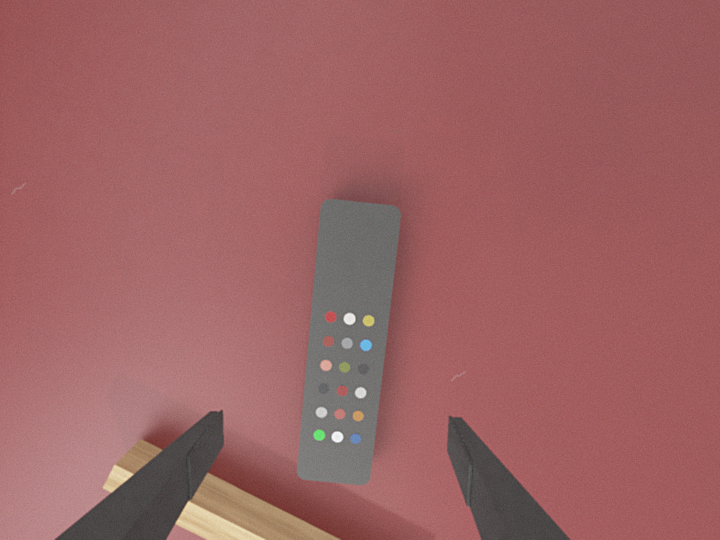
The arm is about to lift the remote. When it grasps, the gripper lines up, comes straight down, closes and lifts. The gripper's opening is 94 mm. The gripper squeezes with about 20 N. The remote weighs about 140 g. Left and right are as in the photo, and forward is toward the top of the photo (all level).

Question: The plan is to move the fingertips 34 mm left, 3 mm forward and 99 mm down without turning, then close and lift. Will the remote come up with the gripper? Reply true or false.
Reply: false

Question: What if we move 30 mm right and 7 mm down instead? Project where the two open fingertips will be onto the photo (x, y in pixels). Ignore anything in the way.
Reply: (296, 419) and (512, 424)

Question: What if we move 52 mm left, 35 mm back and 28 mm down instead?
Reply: (141, 463) and (329, 468)

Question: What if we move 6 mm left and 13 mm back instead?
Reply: (212, 455) and (433, 460)

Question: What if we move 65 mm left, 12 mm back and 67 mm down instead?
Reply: (151, 387) and (311, 391)

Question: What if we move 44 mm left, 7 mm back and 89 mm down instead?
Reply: (202, 365) and (349, 368)

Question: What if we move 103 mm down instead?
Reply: (275, 347) and (415, 351)

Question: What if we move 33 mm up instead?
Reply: (191, 477) and (467, 484)
